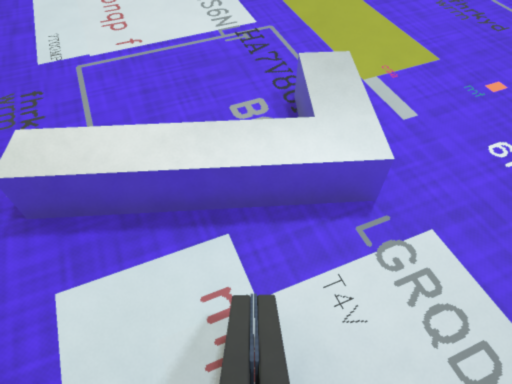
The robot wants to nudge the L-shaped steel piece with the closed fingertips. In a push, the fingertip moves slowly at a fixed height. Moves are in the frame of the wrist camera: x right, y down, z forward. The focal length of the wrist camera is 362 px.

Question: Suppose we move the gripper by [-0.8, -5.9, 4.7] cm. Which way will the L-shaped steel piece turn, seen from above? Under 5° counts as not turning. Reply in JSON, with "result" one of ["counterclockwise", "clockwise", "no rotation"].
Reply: {"result": "no rotation"}
